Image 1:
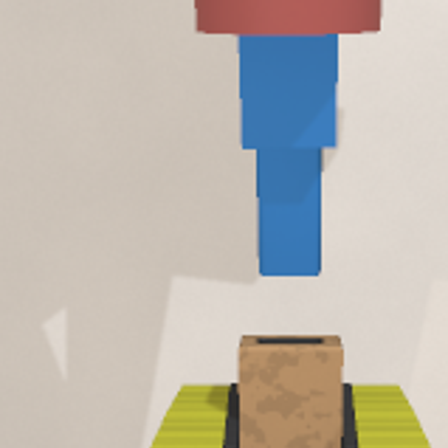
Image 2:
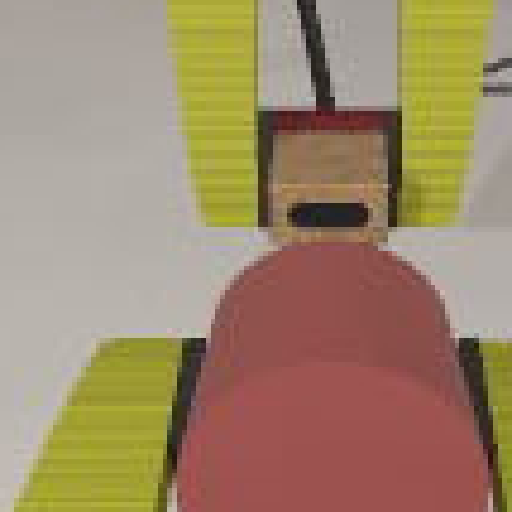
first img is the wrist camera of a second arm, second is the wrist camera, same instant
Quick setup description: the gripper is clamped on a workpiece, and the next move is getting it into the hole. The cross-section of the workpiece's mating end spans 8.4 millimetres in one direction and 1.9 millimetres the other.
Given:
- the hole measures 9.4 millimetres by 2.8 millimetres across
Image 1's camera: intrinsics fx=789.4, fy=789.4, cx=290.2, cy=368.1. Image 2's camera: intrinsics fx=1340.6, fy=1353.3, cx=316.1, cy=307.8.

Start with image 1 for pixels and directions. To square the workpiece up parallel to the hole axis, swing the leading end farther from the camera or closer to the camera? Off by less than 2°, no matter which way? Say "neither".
closer
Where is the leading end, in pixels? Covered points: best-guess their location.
(289, 274)
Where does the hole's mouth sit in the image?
(290, 340)
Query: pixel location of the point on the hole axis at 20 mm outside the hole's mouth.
(290, 194)
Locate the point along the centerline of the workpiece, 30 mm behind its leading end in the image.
(288, 35)
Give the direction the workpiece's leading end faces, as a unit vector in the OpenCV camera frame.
[0.00, 0.90, 0.43]
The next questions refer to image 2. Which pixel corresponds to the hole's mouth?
(328, 215)
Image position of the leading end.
(329, 248)
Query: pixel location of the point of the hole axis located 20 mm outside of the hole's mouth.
(328, 291)
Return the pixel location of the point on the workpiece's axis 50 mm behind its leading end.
(331, 421)
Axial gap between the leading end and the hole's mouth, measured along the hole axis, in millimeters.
9.3 mm
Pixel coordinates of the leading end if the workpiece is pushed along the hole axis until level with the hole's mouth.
(329, 215)
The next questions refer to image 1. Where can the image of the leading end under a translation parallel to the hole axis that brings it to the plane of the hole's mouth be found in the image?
(289, 340)
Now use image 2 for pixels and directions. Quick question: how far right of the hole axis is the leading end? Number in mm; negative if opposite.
0.1
